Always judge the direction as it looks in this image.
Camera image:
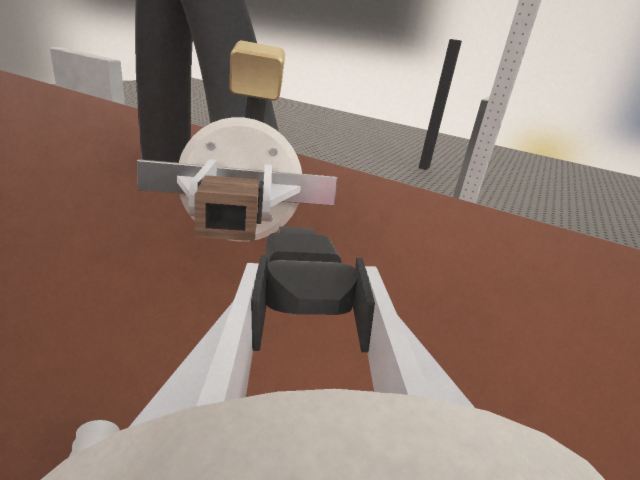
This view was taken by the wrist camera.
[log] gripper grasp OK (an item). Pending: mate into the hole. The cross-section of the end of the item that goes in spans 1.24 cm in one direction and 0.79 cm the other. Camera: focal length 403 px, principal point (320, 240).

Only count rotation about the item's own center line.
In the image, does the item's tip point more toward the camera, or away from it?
away

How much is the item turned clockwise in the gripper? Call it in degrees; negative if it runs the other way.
4
